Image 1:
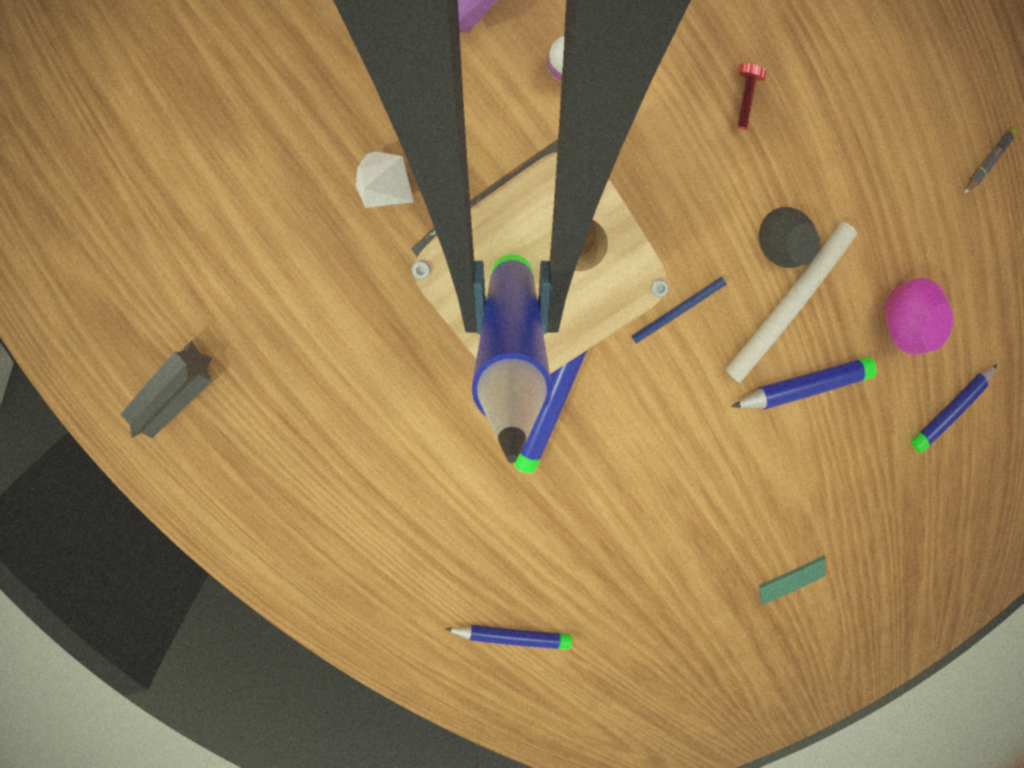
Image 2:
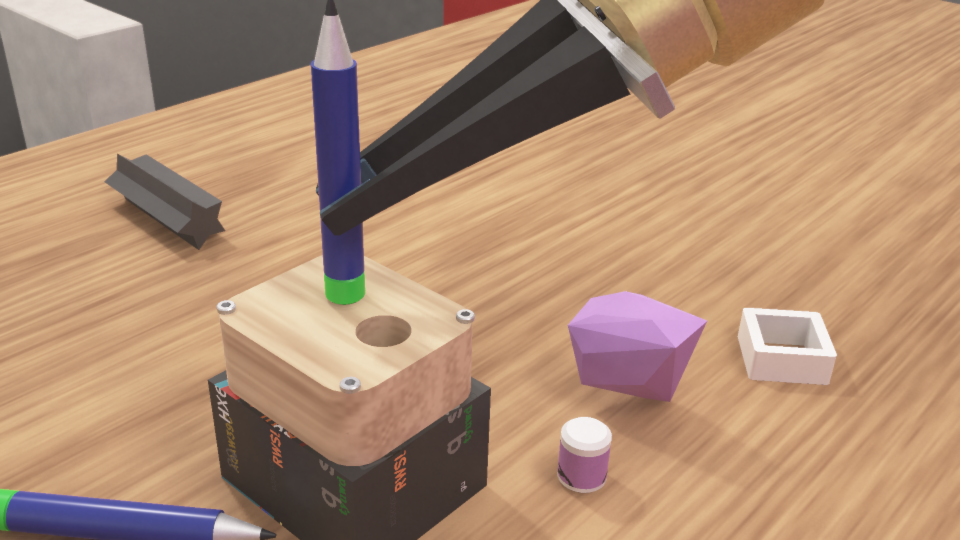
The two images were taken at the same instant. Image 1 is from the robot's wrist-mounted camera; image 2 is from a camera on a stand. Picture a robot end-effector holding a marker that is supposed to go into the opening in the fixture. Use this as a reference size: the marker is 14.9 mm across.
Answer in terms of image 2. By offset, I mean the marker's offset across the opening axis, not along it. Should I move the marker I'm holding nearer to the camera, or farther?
I should move it nearer.

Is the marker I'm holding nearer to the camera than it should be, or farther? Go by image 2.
It's farther than it should be.
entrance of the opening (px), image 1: [580, 244]
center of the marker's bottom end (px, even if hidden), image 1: [512, 273]
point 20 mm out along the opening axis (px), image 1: [588, 255]
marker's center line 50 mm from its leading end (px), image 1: [512, 320]
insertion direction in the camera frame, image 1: [0.00, -0.45, 0.89]
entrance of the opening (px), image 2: [383, 330]
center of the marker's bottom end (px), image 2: [345, 295]
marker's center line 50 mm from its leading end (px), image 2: [339, 173]
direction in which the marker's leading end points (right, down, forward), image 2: [-0.02, 0.86, 0.52]
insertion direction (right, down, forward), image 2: [-0.02, 0.86, 0.52]
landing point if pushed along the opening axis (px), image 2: [345, 297]
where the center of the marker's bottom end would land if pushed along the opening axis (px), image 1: [512, 273]
